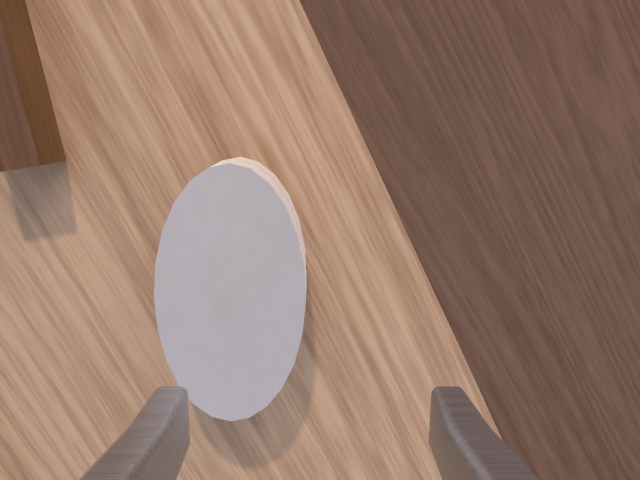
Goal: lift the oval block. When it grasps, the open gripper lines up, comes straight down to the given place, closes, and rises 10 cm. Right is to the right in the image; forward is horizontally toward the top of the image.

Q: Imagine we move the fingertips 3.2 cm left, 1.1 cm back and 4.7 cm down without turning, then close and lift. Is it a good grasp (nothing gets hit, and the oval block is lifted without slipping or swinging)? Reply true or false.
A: true

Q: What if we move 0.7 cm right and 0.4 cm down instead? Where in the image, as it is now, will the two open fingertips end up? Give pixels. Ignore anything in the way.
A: [216, 410] and [451, 409]

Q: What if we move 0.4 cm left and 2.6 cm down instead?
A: [193, 377] and [402, 377]

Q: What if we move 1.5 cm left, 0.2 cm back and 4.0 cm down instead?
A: [173, 364] and [367, 364]

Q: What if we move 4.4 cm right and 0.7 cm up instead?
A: [337, 430] and [586, 429]

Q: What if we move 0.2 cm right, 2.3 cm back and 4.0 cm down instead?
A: [219, 415] and [409, 414]

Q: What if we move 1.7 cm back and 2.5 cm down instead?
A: [207, 422] and [412, 422]
